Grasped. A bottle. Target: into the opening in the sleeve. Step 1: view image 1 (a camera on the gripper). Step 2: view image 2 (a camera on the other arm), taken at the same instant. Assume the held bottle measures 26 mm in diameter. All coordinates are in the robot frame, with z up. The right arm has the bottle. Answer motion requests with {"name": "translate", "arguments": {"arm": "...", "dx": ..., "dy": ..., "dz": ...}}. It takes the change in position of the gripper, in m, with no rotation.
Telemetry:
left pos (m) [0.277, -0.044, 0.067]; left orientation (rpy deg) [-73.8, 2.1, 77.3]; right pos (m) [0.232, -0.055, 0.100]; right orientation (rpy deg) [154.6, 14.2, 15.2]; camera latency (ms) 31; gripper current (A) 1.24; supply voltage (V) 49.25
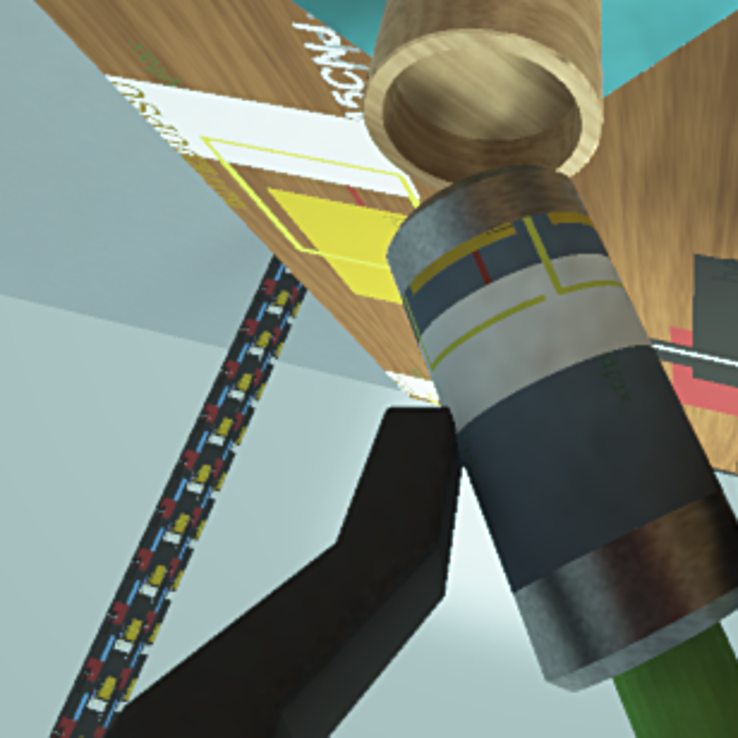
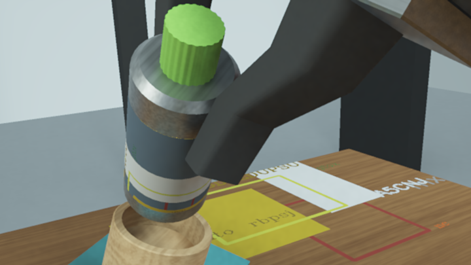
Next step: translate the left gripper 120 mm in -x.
{"name": "translate", "arguments": {"arm": "left", "dx": -0.120, "dy": 0.000, "dz": 0.000}}

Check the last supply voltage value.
49.25 V
